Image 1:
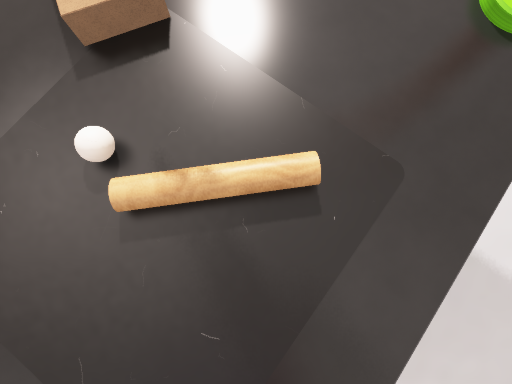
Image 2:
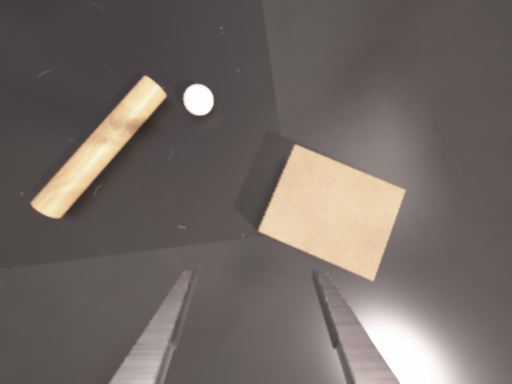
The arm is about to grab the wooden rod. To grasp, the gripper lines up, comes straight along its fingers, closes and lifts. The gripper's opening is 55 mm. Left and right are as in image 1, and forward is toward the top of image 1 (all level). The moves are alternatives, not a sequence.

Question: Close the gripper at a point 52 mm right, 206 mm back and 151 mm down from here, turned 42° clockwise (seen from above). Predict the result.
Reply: It slips out of the fingers as they lift.

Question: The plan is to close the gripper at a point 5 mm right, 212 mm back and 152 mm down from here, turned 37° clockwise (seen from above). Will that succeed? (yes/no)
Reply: no

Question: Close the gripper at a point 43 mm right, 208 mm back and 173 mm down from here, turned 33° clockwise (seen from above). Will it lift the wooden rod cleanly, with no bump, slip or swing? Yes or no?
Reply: Yes

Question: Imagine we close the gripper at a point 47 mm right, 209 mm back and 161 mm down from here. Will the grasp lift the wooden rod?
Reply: No

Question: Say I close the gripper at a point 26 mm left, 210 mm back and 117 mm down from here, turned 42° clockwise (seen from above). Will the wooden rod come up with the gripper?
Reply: No.

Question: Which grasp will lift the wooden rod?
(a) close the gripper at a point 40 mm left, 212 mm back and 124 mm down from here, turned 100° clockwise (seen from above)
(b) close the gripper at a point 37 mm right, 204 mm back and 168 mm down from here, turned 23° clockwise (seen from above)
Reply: (b)

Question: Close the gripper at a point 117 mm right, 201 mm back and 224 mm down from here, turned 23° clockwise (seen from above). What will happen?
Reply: A finger hits the table on the way in.
